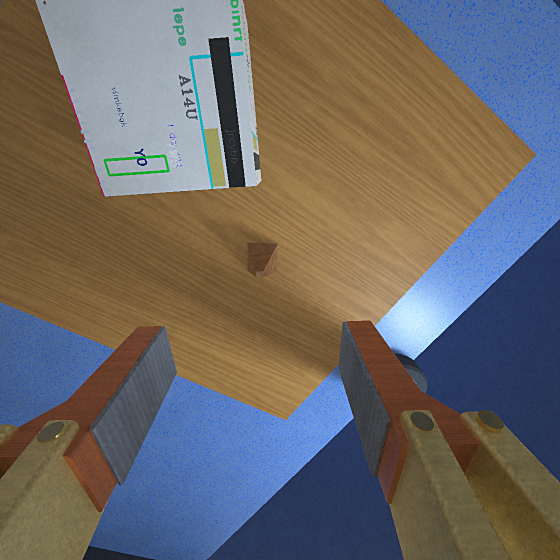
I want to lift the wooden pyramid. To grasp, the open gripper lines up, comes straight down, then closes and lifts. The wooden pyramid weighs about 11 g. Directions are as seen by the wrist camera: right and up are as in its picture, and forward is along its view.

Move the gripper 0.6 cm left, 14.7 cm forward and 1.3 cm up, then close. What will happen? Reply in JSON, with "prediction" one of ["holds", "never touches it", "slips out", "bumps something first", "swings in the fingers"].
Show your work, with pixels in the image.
Open fingertips: (229, 294) and (297, 293)
Their height above the table: 2.7 cm
Way in: clear.
Between the pads: nothing. They close 0.9 cm to the side of it.
Answer: {"prediction": "never touches it"}

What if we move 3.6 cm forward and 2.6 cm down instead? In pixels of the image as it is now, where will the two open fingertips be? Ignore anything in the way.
(200, 378) and (324, 375)

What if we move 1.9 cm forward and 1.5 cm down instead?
(189, 369) and (330, 365)

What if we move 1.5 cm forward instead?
(185, 341) and (332, 337)

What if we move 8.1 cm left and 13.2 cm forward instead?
(147, 310) and (219, 308)
